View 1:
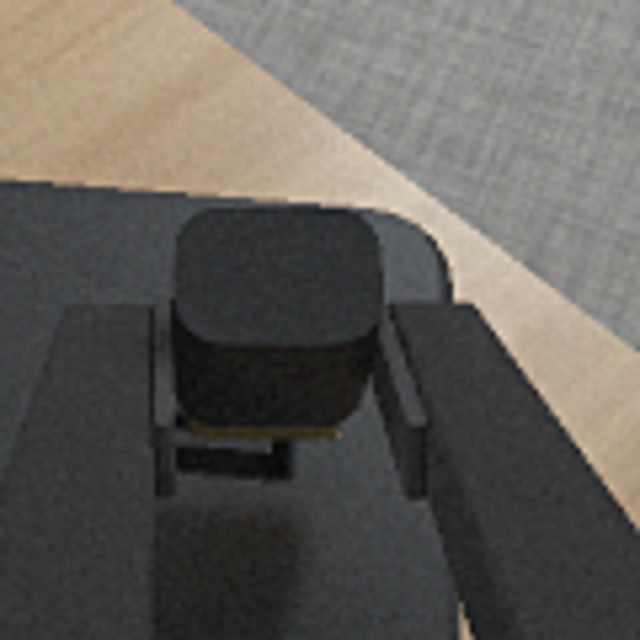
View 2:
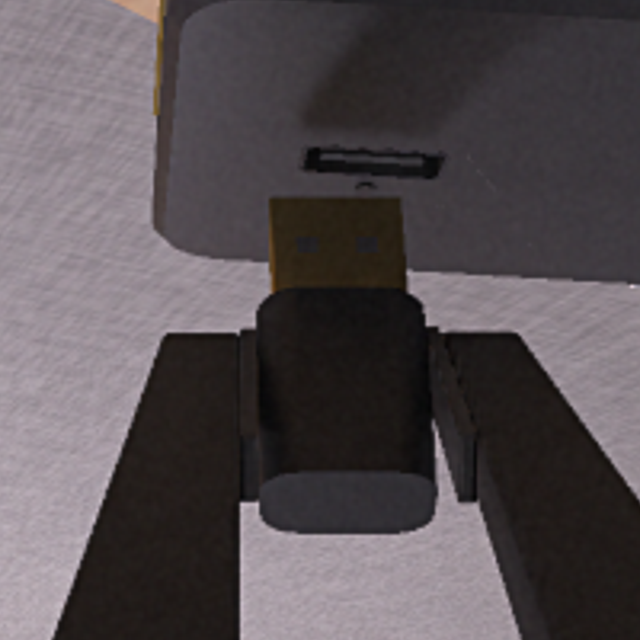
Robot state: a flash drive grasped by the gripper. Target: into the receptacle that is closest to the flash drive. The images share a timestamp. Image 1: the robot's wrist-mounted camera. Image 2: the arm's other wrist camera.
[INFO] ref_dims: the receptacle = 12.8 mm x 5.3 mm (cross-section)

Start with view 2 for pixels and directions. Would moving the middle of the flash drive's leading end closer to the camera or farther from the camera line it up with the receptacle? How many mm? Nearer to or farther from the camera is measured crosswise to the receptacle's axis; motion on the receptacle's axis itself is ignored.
0.5 mm farther

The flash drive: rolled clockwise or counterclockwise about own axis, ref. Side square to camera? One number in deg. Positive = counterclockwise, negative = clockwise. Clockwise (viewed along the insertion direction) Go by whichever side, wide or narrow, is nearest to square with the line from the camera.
-3

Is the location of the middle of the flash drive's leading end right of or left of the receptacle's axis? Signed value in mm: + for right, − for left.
-3.6

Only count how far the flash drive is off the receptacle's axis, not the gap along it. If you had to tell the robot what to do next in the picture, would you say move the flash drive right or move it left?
I'd say move it right.

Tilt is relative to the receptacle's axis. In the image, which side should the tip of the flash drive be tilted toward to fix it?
Right

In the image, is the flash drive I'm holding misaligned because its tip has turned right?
No

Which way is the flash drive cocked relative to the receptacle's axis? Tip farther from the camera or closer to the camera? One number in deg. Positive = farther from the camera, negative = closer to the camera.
+14

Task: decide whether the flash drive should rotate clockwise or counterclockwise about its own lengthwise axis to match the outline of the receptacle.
clockwise

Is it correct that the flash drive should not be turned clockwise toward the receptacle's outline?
No

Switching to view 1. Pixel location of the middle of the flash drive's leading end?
(261, 415)

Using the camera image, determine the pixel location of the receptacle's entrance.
(214, 444)

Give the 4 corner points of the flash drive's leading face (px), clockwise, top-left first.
(187, 389), (334, 389), (336, 442), (188, 442)

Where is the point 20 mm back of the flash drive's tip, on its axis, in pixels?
(272, 327)

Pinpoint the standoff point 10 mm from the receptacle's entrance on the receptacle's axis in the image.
(221, 377)

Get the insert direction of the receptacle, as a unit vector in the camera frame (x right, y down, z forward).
[0.00, 0.67, 0.74]

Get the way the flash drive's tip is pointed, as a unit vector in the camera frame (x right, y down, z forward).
[0.05, 0.47, 0.88]

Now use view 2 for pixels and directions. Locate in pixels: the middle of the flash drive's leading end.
(334, 209)

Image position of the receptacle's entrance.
(373, 162)

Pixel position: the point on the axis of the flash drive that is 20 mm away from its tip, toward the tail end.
(342, 396)

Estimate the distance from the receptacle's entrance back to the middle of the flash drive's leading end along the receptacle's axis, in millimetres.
5.0

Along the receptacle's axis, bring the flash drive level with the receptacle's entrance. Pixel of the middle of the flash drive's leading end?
(334, 160)

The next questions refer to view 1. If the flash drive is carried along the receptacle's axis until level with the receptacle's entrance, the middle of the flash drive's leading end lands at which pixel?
(257, 448)
